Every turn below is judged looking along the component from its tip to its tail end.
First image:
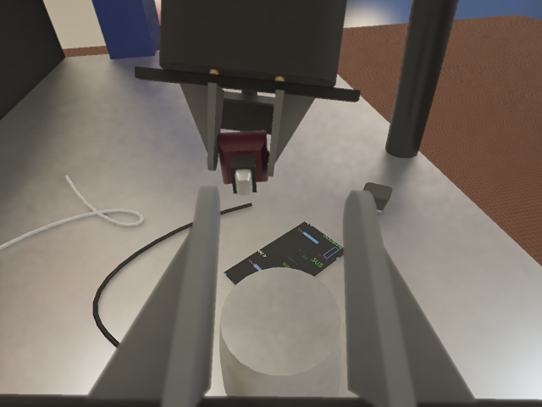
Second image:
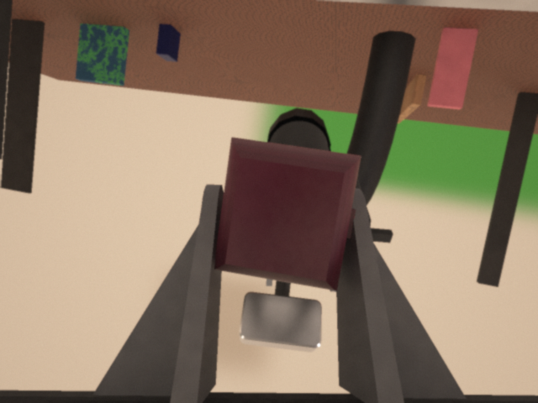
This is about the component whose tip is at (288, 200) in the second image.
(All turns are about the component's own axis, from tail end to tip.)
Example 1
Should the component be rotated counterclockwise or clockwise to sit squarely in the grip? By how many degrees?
7° clockwise
